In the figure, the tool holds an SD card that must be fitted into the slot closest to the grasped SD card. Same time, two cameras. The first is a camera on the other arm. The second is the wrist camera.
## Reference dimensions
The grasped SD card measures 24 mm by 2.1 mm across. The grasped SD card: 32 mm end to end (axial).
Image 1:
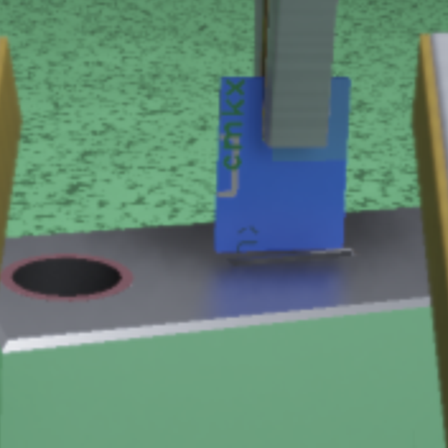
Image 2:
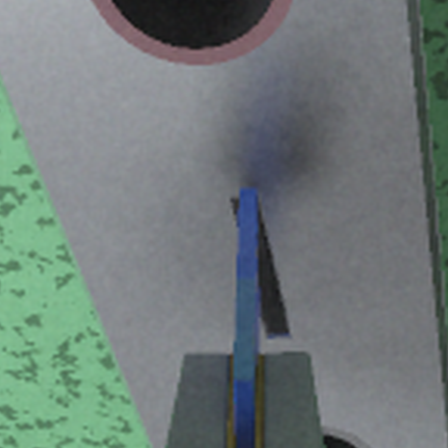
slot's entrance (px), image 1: (294, 256)

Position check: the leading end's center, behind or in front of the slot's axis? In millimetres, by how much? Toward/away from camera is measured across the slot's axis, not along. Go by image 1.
2 mm in front

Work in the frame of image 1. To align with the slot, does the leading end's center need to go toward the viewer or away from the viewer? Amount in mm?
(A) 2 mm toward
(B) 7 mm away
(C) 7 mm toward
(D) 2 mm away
D
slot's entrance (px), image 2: (263, 271)
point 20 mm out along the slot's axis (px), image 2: (254, 381)
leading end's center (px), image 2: (250, 261)
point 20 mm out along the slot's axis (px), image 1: (301, 152)
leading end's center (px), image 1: (278, 249)
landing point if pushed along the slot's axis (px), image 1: (277, 259)

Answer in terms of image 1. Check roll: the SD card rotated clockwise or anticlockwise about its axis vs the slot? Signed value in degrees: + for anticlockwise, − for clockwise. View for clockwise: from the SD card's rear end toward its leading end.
-9.6

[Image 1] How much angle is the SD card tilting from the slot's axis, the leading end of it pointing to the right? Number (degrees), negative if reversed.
1.0
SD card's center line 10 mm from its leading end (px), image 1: (280, 196)
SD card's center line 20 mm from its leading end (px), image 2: (247, 373)
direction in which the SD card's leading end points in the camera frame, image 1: [-0.04, 0.99, 0.13]

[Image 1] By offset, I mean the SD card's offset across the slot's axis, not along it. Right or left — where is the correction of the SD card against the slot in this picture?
Right

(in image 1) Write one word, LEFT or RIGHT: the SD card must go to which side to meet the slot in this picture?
RIGHT
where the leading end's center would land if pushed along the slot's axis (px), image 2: (251, 251)
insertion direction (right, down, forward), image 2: [0.03, -0.71, 0.70]

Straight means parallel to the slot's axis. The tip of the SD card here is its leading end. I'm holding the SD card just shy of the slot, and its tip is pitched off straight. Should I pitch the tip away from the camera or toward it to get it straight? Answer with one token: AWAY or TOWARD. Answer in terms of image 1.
AWAY

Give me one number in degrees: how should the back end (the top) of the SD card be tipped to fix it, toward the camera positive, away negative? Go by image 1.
+2.6°
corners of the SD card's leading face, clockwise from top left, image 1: (213, 249), (339, 245), (342, 249), (215, 252)
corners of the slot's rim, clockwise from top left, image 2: (233, 199), (257, 197), (289, 335), (268, 337)
